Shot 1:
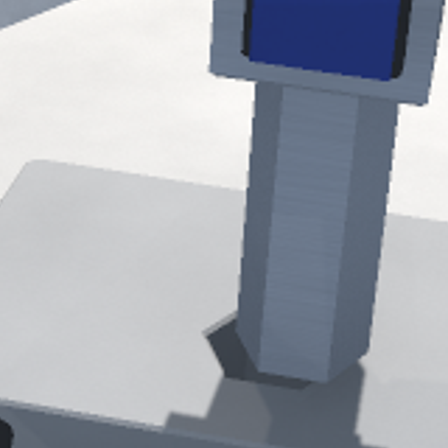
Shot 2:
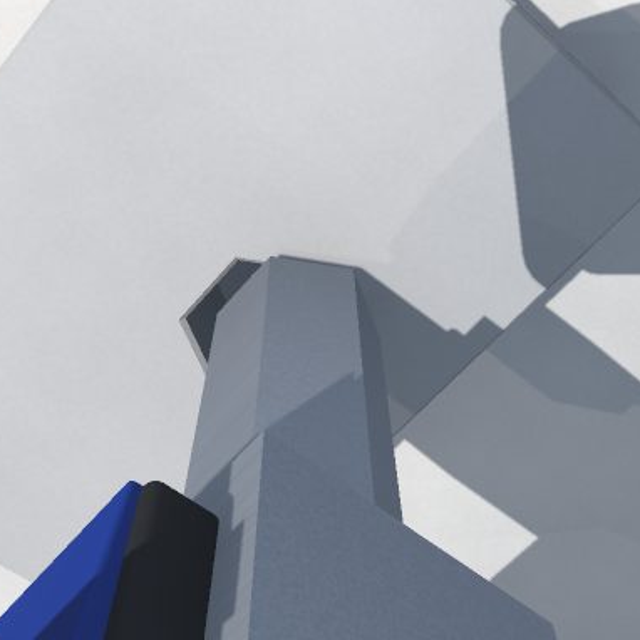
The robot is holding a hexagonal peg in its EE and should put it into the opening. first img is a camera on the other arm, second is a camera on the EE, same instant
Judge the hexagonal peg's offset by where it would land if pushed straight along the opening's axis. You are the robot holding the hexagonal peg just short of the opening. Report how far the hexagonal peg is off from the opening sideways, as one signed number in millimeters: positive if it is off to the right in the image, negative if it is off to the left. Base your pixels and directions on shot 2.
+4.4 mm
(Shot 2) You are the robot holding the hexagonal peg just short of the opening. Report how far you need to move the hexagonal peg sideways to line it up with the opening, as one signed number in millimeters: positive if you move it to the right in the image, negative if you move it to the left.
-4.4 mm
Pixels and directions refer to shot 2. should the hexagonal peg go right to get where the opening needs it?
no
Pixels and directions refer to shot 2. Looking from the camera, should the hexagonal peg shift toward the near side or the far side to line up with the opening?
Far side
